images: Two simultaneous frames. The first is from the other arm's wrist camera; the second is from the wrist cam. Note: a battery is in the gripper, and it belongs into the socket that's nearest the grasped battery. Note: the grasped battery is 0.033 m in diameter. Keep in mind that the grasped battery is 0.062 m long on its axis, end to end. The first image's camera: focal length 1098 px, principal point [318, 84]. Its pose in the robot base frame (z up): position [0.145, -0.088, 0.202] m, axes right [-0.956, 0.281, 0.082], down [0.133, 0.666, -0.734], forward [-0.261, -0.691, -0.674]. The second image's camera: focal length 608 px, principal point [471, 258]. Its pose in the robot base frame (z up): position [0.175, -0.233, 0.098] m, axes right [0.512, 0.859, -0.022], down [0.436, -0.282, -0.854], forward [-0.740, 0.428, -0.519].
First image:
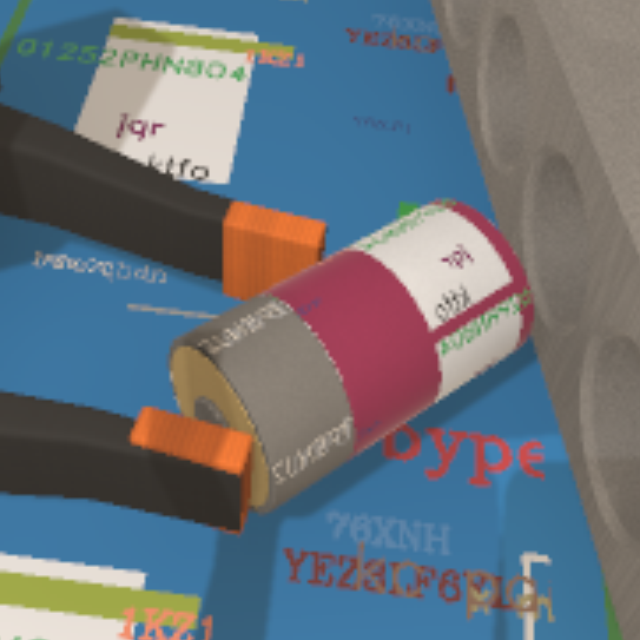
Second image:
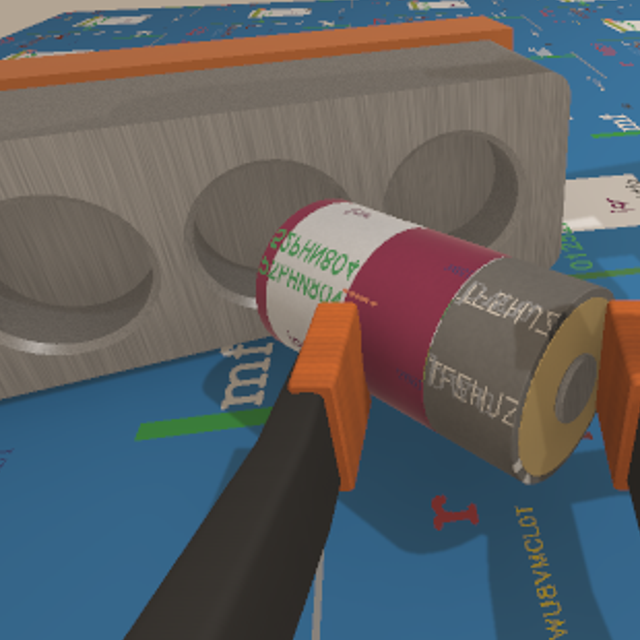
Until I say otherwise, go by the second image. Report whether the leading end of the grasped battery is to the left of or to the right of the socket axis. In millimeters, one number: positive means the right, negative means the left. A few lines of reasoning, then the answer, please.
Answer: Tip at [322, 273], socket at [276, 238]
Gap along the axis ≈ 18.5 mm
Pushed straight in, it lands at [309, 235]
Its miss has a component of 33.2 px to the right
Scale that way ≈ 4.4 px/mm
Offset = 33.2 / 4.4 = 7.5 mm
So: 7.5
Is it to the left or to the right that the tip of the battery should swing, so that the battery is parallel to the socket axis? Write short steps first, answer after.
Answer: Tip at [322, 273]
50 mm back along its center line: [515, 360]
If it were straight, that would be at [377, 442]
The difference has a component of 160.7 px to the right
At about 6.28 px/mm, that's 160.7 / 6.28 = 25.6 mm
Its back end leans asin(25.6 / 50) = 31° that way, so its tip points to the left
So: Right
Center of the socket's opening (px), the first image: [552, 239]
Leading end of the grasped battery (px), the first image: [473, 274]
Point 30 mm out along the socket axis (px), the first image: [410, 244]
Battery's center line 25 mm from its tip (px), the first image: [377, 331]
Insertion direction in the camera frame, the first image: [0.99, -0.02, 0.14]
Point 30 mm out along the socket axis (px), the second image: [292, 308]
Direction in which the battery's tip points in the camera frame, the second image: [-0.78, -0.28, 0.55]
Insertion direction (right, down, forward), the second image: [-0.36, -0.48, 0.80]
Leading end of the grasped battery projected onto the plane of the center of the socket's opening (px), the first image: [562, 270]
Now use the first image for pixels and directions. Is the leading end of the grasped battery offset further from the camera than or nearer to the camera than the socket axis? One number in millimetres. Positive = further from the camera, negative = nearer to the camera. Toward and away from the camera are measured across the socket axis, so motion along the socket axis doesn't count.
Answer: -4.1
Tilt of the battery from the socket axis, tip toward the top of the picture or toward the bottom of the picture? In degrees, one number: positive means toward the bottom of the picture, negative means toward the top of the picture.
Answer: -23
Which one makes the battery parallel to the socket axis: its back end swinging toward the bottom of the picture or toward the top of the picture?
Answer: Up
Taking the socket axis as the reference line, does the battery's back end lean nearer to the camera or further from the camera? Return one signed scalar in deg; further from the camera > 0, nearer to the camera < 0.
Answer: -21
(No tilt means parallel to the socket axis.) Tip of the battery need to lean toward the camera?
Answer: Yes
